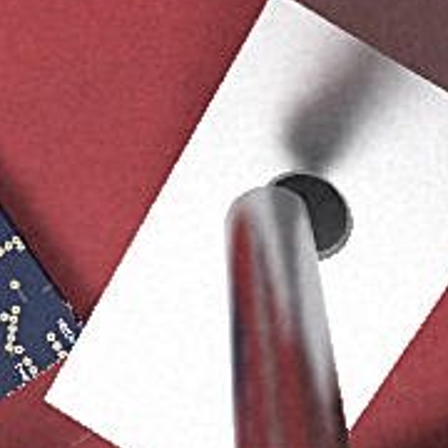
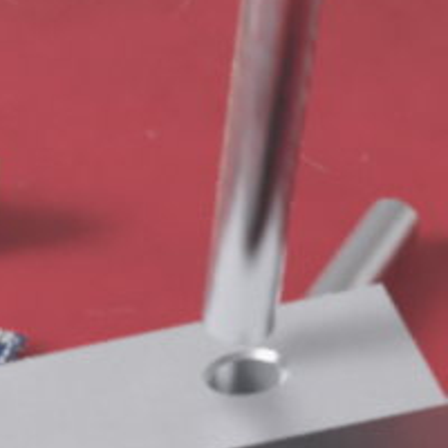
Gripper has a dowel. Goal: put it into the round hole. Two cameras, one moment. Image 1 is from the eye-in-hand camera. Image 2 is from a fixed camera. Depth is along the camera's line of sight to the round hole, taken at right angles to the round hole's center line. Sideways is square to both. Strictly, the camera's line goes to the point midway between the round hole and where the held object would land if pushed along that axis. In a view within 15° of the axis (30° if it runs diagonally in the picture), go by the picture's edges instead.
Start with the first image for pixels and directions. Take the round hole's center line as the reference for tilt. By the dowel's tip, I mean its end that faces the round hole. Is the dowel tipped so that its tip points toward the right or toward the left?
Its tip points toward the left.

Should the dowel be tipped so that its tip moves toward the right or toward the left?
Its tip should move toward the right.

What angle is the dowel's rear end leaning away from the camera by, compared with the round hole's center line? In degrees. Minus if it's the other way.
-9

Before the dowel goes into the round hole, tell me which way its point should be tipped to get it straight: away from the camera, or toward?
Toward

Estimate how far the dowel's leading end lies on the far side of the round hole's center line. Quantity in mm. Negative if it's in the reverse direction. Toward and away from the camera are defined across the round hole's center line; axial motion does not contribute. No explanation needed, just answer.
-0.5

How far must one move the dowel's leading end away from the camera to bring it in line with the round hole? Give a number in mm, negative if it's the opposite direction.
0.5

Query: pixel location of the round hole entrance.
(303, 217)

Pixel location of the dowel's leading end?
(266, 221)

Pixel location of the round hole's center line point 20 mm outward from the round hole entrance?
(257, 311)

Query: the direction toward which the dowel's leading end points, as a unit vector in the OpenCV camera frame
[-0.07, -0.26, 0.96]

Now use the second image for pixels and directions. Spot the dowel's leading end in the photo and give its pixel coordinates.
(238, 324)

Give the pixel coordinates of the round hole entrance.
(246, 372)

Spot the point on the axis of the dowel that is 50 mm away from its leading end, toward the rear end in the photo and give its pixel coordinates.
(278, 23)

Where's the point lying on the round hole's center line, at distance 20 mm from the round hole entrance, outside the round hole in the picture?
(227, 240)

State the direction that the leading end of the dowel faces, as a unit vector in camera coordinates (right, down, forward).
[0.03, 0.71, 0.70]

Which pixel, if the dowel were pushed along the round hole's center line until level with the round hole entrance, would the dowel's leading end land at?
(243, 359)

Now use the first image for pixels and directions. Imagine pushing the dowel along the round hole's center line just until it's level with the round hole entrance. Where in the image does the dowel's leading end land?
(279, 199)

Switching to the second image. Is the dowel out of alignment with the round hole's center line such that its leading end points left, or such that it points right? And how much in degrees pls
Left, 11 degrees

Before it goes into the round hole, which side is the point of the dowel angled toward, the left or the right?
It's angled toward the left.
